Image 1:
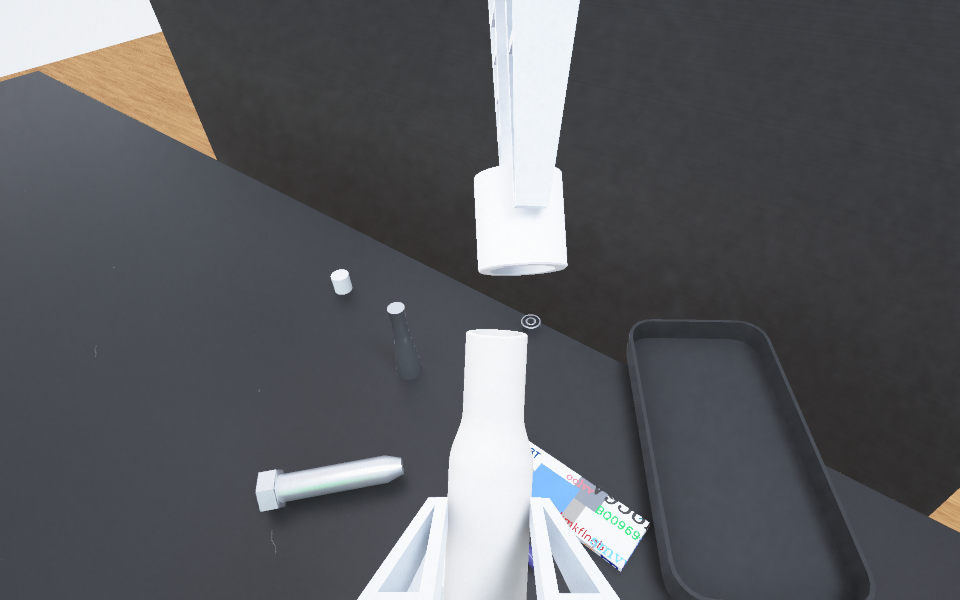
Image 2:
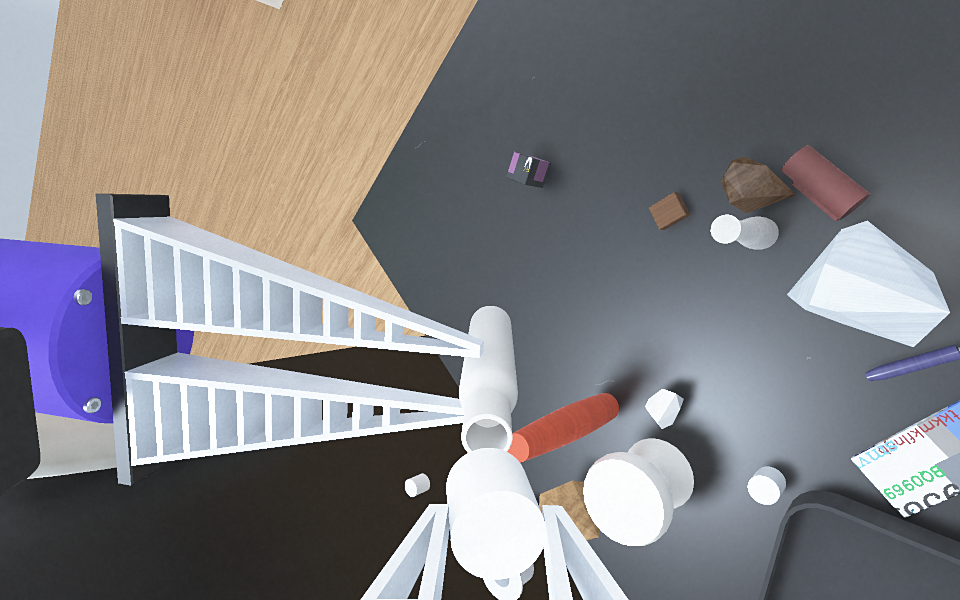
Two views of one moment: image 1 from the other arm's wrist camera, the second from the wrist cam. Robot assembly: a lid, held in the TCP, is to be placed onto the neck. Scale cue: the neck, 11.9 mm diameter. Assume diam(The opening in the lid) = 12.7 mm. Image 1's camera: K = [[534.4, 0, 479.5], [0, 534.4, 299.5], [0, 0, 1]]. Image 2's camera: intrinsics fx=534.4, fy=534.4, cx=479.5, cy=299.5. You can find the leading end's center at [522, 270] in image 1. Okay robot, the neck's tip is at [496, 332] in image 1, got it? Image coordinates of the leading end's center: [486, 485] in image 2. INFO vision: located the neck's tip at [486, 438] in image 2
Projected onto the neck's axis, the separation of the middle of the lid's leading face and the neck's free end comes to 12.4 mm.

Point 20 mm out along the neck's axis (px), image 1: [501, 229]
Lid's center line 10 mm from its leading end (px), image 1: [519, 219]
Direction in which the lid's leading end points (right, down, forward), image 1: [0.05, 1.00, -0.07]
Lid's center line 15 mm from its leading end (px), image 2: [496, 525]
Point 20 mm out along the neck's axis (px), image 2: [485, 487]
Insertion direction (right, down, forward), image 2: [0.03, -0.24, 0.97]
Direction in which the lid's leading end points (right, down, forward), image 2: [-0.11, -0.15, 0.98]
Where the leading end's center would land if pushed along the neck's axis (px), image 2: [487, 455]
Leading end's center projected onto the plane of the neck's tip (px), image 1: [519, 333]
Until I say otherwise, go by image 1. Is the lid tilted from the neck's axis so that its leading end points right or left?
Right
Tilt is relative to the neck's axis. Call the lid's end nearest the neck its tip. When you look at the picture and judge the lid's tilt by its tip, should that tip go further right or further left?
The tip should go further left.
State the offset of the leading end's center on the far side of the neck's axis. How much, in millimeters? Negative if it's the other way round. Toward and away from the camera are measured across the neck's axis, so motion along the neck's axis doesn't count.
0.6
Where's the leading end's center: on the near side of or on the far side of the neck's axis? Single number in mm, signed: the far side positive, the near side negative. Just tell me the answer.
0.6
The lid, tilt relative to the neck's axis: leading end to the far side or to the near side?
Near side
